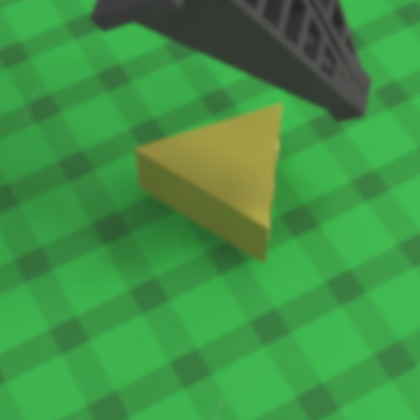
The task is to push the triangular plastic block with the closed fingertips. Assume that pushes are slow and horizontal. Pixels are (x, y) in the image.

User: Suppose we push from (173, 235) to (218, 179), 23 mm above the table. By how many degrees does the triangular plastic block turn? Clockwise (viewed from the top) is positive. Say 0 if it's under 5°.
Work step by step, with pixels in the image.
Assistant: In the image, it goes mostly up.
The center of mass is at (227, 178). Projected to the push's height, it's at (228, 166).
The push's line passes through the center of mass.
Pushing up, through the center of mass, slides it with almost no turn.
Answer: 0
